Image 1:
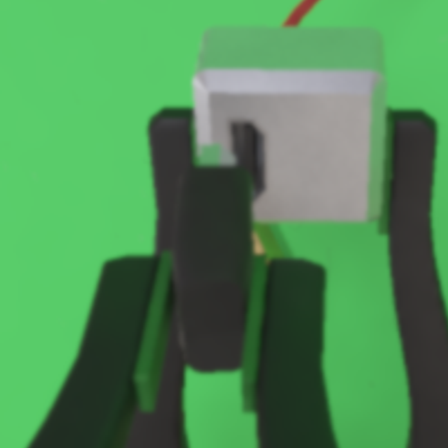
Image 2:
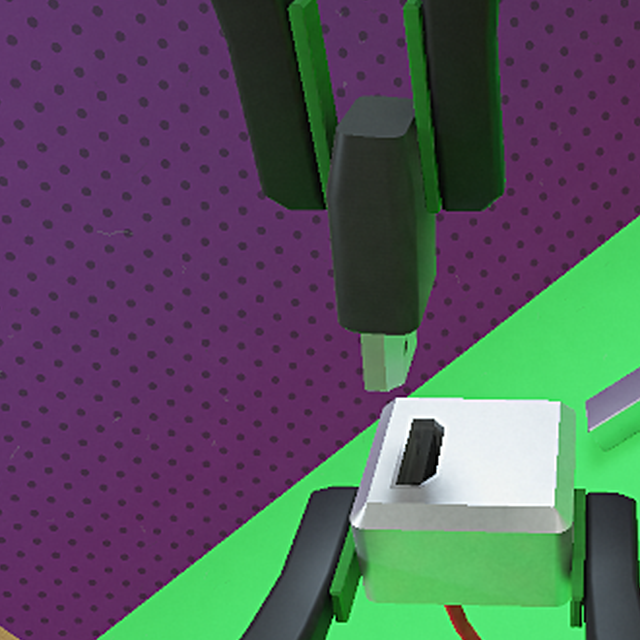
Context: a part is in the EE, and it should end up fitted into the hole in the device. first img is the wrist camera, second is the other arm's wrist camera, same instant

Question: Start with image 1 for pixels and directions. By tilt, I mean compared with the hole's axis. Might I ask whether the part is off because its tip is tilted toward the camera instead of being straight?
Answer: No
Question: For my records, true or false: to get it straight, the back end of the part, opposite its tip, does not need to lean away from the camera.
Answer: False
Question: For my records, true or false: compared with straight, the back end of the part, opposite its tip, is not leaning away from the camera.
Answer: True
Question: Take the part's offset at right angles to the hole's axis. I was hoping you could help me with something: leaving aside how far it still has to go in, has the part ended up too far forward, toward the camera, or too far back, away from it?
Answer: forward
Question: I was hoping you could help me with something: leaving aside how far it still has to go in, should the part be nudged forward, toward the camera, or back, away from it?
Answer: back
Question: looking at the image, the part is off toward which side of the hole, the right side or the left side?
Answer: the left side
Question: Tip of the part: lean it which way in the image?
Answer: Right
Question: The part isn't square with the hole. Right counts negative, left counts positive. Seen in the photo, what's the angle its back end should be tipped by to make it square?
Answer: 3°
